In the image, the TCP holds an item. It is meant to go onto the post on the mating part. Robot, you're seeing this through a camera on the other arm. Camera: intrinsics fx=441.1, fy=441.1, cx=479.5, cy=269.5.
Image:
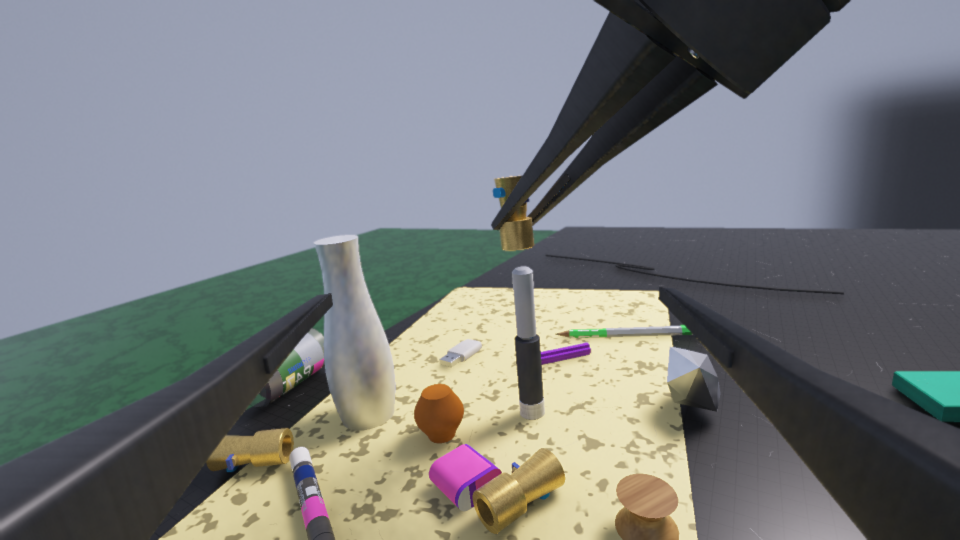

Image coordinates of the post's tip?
(521, 268)

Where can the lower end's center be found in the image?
(517, 247)

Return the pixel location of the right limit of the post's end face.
(528, 267)

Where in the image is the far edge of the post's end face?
(521, 266)

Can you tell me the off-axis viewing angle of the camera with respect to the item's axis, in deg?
80 deg

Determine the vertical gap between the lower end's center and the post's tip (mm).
10 mm

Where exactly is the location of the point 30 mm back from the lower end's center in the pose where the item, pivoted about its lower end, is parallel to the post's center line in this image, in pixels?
(513, 192)

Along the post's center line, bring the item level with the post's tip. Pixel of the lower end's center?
(519, 264)

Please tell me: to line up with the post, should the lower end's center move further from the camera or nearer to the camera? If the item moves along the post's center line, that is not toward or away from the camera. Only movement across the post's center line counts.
Nearer
